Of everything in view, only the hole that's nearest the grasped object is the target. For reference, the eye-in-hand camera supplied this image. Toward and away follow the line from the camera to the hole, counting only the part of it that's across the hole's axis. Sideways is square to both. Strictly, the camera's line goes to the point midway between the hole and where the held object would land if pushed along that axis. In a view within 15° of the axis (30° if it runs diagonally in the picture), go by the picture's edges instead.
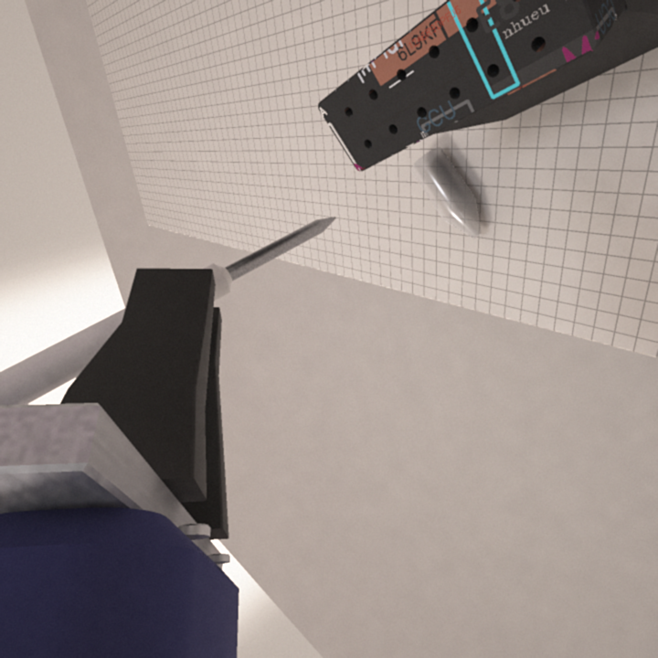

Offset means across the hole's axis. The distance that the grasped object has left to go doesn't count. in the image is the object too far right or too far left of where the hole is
too far right
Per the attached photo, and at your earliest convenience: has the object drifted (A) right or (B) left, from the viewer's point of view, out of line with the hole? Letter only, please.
A
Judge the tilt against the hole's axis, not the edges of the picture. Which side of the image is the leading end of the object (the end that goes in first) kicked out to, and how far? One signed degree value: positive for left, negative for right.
-15°
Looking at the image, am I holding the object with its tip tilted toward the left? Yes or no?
No
